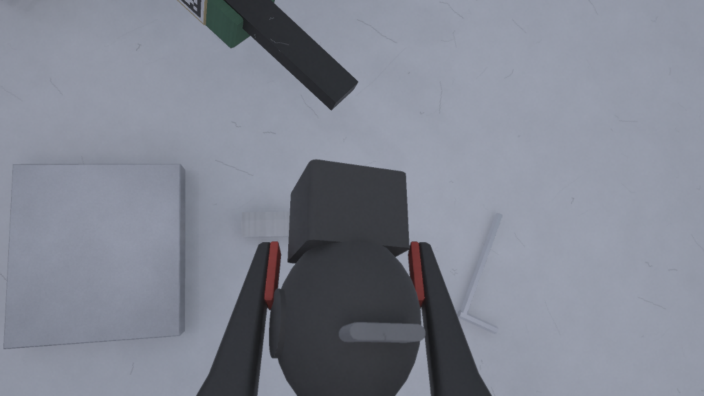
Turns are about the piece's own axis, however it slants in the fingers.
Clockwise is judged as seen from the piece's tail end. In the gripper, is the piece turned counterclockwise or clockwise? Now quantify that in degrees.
clockwise, 18°
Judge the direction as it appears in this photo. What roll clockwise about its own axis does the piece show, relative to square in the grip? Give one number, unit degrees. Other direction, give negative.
18
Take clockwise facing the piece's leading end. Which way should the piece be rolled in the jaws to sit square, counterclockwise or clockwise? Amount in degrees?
clockwise, 18°
